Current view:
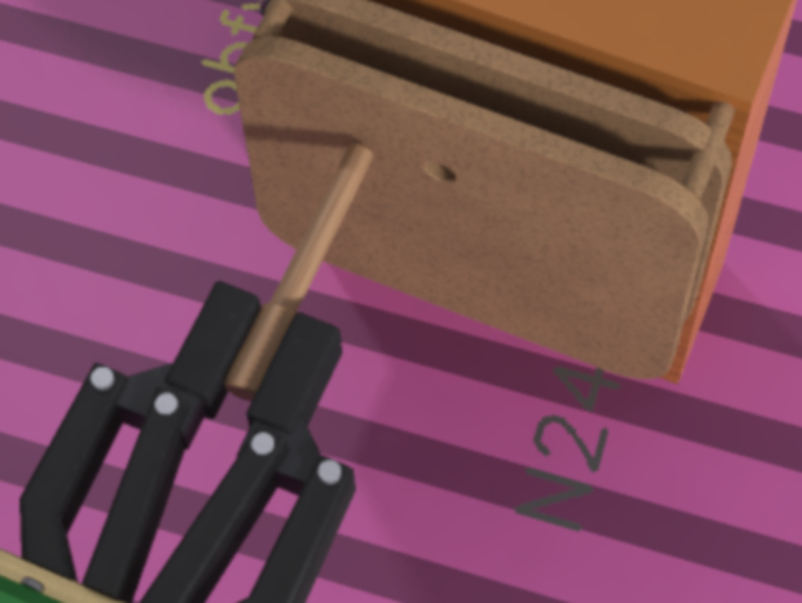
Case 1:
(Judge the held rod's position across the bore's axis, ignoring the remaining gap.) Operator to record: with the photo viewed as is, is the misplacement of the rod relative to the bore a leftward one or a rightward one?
Leftward
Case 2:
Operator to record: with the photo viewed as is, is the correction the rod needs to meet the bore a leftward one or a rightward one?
Rightward
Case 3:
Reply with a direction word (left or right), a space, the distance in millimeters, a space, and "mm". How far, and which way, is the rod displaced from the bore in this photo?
left 18.2 mm
